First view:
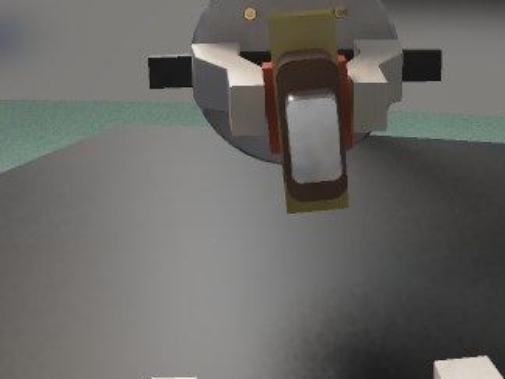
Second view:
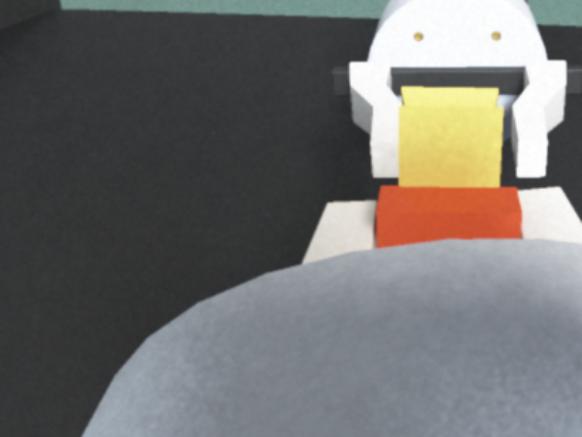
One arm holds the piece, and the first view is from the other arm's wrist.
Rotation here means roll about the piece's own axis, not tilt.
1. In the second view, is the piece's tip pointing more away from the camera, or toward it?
Away
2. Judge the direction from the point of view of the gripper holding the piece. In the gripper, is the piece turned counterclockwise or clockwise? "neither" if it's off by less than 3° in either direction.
Clockwise
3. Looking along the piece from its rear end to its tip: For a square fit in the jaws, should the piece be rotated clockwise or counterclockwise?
Counterclockwise
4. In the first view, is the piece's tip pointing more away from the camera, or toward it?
Toward
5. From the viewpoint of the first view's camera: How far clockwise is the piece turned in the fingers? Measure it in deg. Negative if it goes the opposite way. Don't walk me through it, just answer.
-4
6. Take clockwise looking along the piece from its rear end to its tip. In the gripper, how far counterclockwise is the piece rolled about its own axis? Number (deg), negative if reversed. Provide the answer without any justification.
-4
